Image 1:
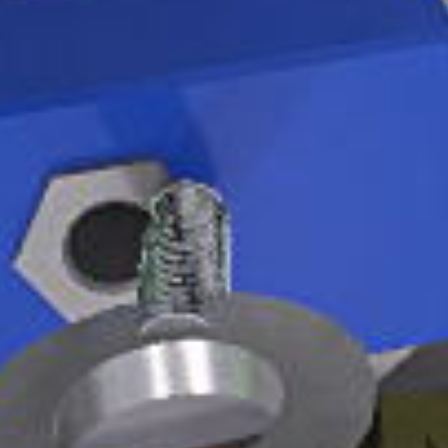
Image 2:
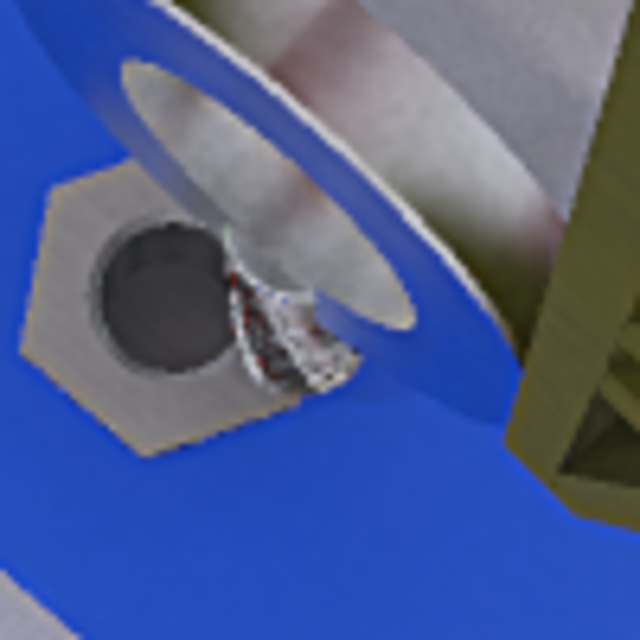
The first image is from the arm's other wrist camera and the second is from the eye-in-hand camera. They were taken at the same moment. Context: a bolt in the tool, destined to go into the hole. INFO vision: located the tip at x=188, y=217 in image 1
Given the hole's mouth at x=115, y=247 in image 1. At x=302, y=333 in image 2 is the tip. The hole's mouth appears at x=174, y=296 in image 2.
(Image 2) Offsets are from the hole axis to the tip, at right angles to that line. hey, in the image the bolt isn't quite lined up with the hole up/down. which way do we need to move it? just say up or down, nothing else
up
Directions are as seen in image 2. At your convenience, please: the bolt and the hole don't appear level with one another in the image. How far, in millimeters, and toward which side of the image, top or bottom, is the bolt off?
Toward the bottom, 2.4 mm
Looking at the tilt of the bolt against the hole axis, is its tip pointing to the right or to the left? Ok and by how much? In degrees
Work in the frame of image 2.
right, 4 deg
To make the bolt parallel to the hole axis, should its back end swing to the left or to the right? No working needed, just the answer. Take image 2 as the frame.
right
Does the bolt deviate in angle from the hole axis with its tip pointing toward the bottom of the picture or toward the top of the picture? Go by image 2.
down
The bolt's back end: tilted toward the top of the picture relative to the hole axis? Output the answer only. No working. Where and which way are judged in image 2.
yes
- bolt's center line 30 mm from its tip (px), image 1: x=174, y=405
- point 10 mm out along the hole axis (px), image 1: x=122, y=305
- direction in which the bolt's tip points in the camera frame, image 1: [-0.03, -0.29, 0.96]
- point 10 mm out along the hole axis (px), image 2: x=177, y=271
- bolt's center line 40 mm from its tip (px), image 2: x=300, y=113
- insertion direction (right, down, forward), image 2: [0.01, -0.07, 1.00]
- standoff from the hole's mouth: 0.0020 m
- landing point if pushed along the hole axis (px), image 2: x=300, y=337
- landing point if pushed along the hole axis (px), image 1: x=186, y=206
